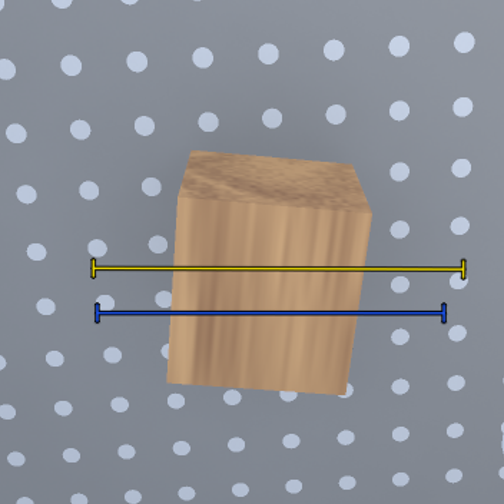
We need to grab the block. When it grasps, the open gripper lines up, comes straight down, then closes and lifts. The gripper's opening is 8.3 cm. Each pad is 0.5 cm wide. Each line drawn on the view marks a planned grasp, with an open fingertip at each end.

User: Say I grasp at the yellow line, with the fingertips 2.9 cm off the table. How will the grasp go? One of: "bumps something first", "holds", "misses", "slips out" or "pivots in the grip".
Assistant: holds
